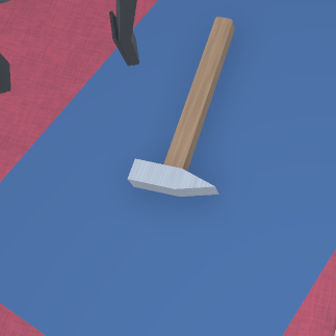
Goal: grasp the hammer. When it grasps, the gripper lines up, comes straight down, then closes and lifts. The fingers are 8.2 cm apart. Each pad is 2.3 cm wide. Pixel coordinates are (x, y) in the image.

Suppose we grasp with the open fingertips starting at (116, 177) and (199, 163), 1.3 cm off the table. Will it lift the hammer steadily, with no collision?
Yes.
